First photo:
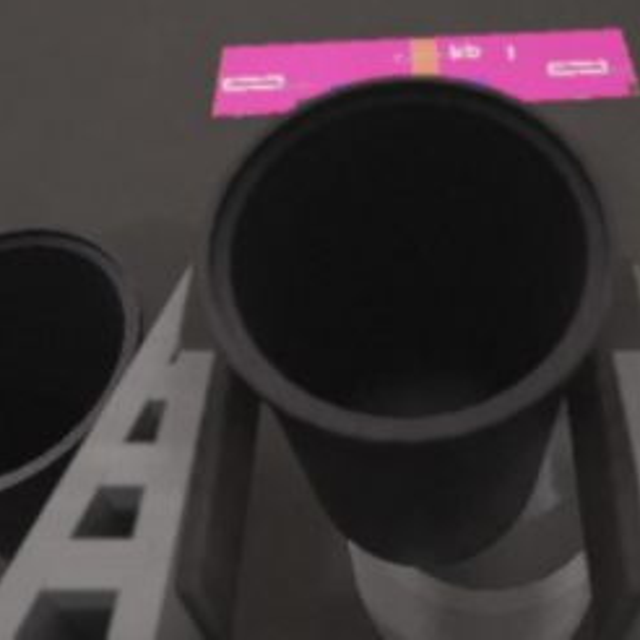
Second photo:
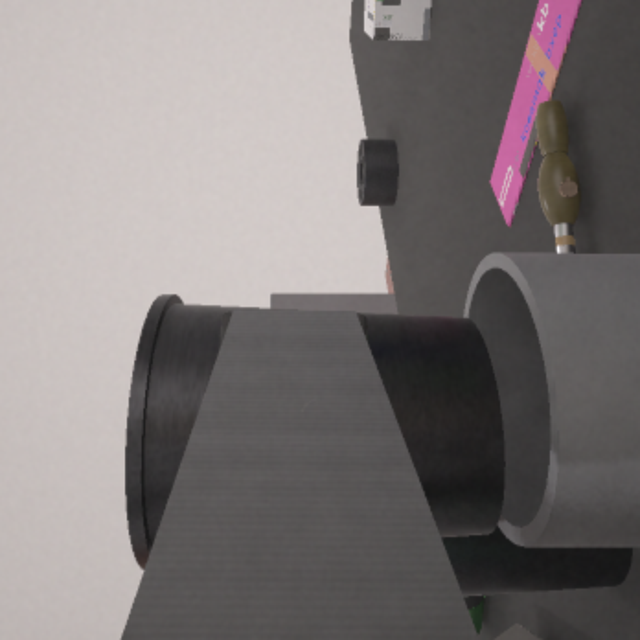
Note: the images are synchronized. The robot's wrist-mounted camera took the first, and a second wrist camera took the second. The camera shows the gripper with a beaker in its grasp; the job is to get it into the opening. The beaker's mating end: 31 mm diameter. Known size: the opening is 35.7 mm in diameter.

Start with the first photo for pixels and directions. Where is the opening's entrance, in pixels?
[482, 437]
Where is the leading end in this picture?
[424, 434]
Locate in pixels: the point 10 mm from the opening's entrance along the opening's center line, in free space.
[484, 404]
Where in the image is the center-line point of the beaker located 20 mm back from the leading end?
[418, 363]
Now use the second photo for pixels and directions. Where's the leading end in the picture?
[471, 419]
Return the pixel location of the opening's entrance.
[499, 389]
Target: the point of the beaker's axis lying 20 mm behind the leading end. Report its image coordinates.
[341, 421]
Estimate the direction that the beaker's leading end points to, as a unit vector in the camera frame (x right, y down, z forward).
[1.00, -0.01, -0.01]
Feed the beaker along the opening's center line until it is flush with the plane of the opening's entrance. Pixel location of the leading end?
[488, 419]
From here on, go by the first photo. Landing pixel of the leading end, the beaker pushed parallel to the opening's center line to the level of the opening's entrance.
[424, 441]
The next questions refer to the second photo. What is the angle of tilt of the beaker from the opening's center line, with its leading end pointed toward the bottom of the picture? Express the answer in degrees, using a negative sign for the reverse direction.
-1
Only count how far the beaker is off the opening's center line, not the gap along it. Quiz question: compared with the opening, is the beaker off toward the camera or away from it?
Away from it
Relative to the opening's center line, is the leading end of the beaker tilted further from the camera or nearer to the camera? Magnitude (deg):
1 degree nearer
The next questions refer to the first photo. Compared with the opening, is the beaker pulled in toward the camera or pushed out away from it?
Pulled in
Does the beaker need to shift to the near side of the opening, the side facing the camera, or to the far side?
far
